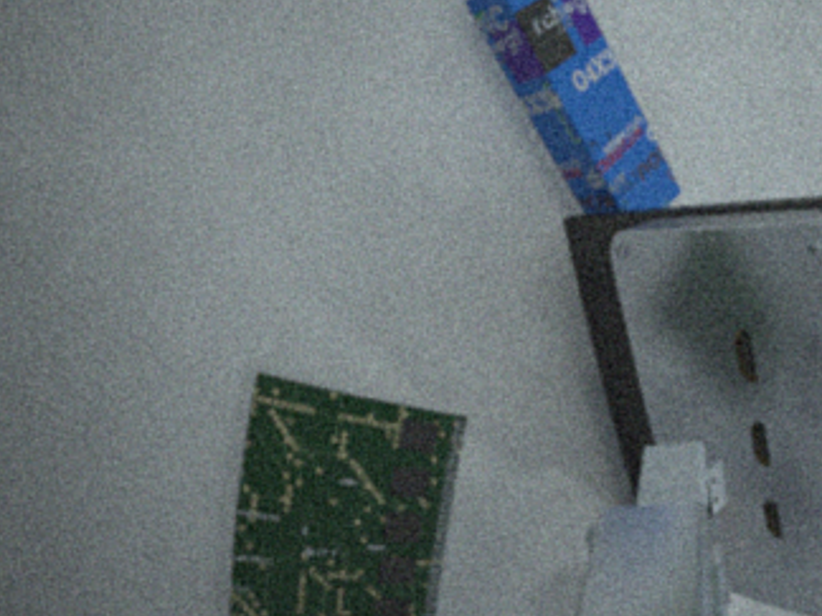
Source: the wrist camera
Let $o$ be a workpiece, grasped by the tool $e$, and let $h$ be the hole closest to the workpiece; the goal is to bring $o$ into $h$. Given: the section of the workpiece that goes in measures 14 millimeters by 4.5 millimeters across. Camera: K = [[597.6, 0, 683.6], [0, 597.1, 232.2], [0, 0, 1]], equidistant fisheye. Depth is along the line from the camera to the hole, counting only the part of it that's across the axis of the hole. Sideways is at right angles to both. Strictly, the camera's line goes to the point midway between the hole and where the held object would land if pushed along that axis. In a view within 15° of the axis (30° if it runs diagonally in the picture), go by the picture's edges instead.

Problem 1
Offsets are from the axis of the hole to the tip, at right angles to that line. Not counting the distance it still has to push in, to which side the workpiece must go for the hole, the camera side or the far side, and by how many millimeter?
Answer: To the far side, 5 mm.
